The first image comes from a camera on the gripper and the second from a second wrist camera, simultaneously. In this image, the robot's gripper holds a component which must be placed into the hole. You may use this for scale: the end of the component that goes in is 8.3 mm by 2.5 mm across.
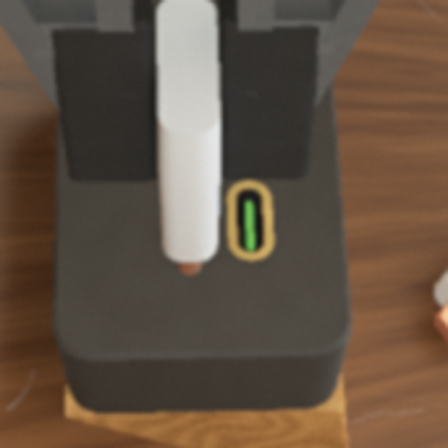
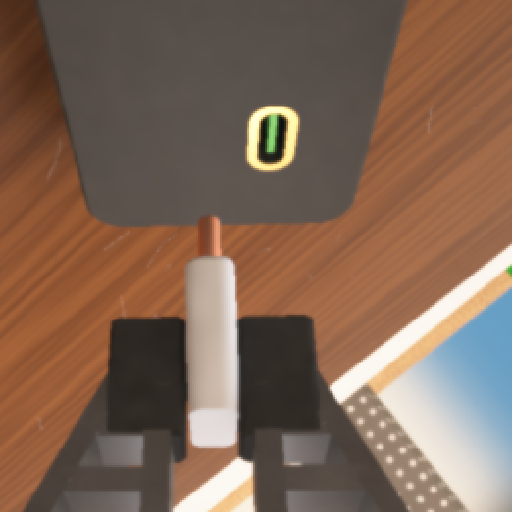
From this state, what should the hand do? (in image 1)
Move the component 6.9 mm right and 8.4 mm farther from the camera. Then slide it straight in.

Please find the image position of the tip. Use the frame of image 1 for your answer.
[188, 242]

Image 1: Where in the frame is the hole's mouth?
[250, 220]

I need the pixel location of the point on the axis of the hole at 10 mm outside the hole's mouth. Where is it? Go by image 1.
[253, 158]

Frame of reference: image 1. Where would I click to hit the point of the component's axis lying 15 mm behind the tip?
[188, 144]

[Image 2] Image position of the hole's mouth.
[272, 139]

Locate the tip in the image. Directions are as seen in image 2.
[208, 232]

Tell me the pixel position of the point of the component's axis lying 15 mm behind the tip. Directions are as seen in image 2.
[211, 348]

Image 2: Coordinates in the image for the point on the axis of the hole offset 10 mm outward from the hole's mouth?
[275, 215]

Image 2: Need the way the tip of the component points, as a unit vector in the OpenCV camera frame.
[-0.01, -0.95, 0.32]

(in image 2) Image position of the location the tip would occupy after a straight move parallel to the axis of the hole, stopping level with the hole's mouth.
[208, 183]

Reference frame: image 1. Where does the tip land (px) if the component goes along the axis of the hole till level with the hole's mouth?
[189, 280]
